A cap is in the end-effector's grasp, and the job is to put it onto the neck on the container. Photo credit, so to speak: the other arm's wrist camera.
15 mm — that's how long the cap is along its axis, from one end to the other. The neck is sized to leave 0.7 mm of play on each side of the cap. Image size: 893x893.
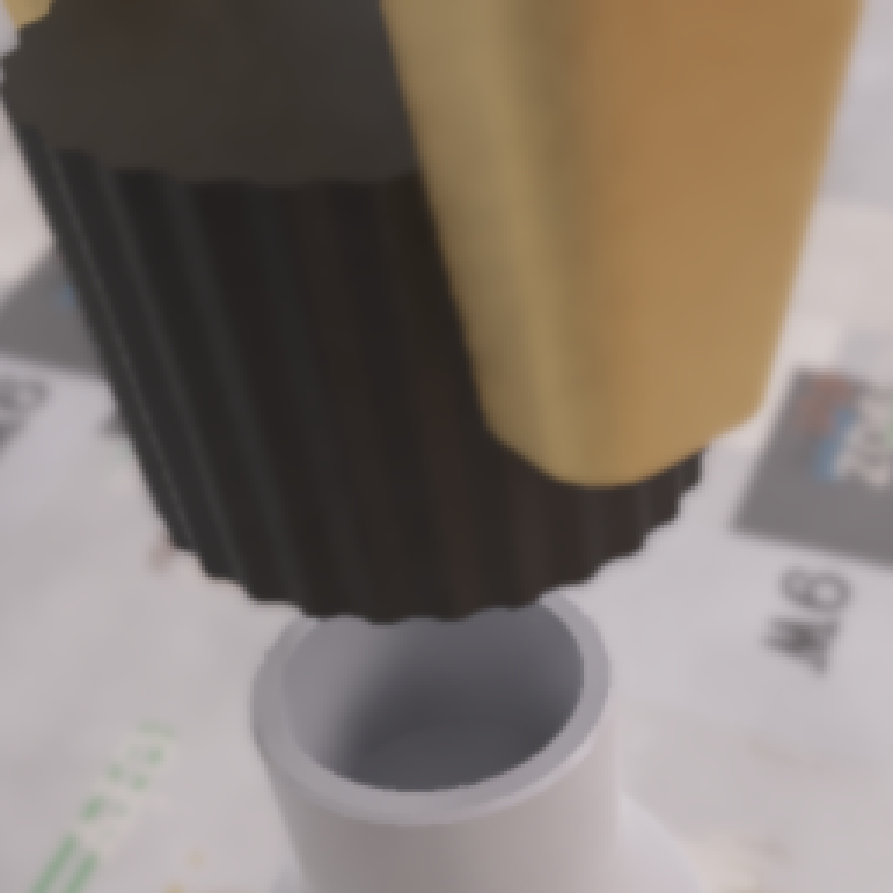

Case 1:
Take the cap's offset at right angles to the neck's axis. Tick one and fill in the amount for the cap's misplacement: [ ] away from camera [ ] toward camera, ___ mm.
Away from camera, 1.6 mm

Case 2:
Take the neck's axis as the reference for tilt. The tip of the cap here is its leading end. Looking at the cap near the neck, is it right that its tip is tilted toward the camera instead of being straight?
Yes

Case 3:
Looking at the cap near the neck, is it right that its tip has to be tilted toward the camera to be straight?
No

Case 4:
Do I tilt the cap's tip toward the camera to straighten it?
No.

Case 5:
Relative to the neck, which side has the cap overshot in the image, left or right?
Right

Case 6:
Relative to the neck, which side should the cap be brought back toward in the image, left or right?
Left
